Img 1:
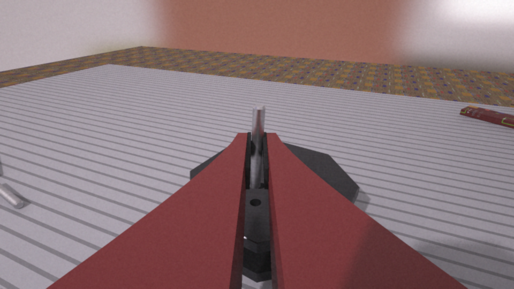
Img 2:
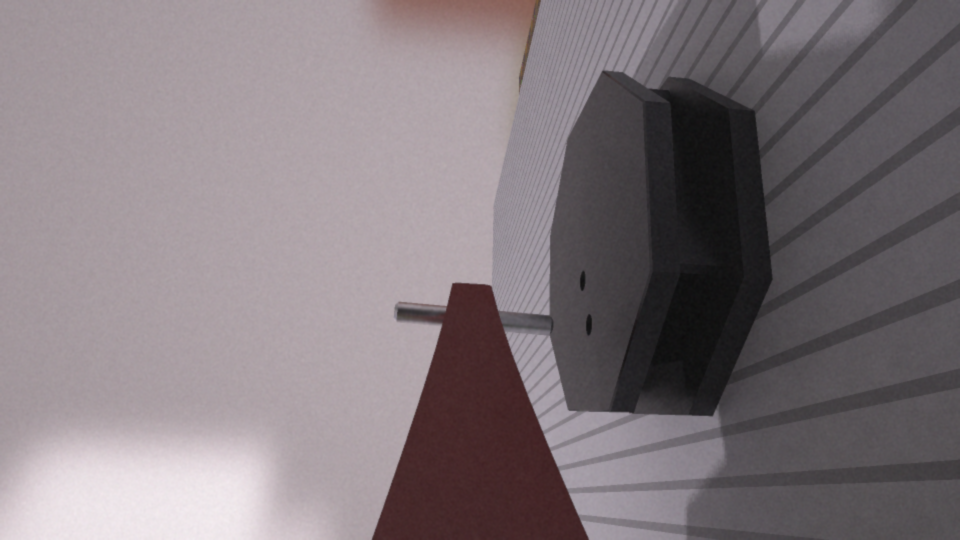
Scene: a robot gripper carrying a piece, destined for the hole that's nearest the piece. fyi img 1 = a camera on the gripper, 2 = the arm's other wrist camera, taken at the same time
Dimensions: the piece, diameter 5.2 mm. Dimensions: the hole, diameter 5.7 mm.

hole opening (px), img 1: x=255, y=202
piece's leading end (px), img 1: x=254, y=186
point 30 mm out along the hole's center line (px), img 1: x=255, y=148
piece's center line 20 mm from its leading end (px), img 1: x=256, y=149
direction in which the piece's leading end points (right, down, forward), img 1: [-0.05, 0.89, 0.46]
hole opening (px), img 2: x=588, y=324
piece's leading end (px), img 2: x=551, y=325
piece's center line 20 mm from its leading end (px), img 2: x=474, y=318
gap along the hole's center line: 9.9 mm
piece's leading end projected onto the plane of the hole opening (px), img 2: x=589, y=327
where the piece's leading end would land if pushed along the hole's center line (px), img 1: x=254, y=203

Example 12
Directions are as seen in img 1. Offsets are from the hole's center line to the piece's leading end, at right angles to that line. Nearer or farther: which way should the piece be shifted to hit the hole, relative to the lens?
Farther

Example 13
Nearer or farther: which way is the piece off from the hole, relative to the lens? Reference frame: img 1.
Nearer

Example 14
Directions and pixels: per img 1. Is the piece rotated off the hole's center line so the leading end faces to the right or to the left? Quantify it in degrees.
2.8° left

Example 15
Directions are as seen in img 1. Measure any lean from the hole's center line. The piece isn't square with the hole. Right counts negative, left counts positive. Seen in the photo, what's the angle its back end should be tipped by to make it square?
2.8°

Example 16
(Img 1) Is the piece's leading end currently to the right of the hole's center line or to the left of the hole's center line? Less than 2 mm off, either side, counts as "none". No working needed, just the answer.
none

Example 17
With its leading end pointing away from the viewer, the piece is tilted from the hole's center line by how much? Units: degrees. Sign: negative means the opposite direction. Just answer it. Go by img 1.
0.1

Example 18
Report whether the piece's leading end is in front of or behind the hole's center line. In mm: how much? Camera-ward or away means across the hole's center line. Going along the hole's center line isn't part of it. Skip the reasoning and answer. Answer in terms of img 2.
0.3 mm in front
